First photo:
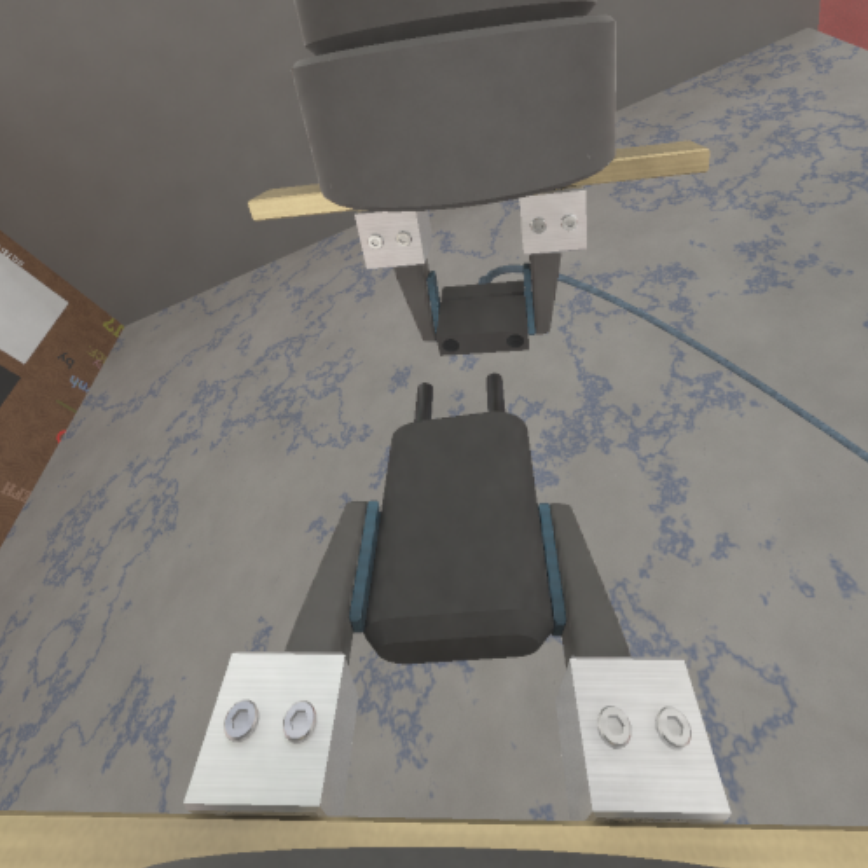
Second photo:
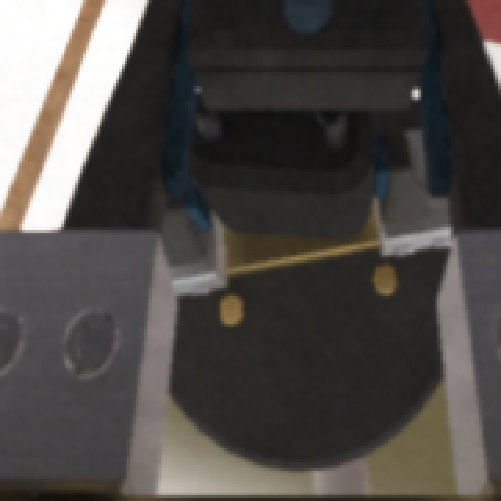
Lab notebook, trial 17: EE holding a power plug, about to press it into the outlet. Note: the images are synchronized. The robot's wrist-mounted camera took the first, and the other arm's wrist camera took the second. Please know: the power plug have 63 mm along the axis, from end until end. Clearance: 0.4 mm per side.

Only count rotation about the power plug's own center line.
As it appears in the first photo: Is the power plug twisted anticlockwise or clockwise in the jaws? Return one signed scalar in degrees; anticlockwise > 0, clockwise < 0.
12

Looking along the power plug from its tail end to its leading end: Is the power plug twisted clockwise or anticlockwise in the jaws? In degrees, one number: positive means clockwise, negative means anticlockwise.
-12

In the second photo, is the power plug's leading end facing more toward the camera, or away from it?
toward

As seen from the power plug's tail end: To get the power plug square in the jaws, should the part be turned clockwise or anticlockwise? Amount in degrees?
clockwise, 12°
